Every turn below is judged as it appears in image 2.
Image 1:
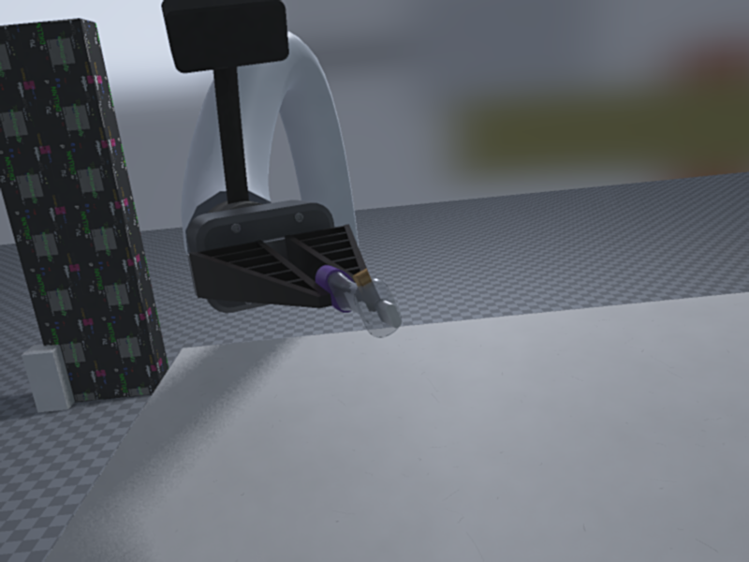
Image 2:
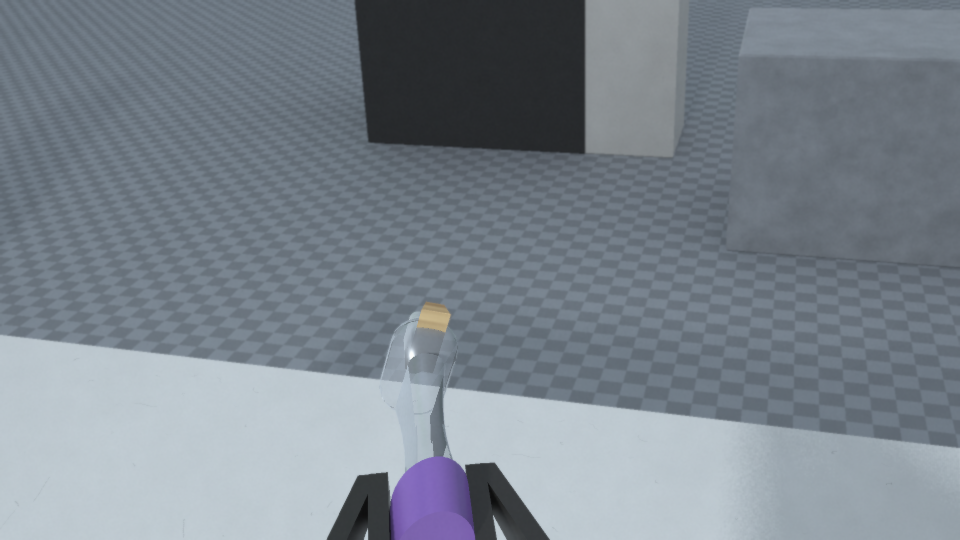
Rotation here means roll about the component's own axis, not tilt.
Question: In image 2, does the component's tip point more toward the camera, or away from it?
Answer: Away
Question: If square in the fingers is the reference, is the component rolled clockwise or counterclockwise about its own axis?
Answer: Clockwise
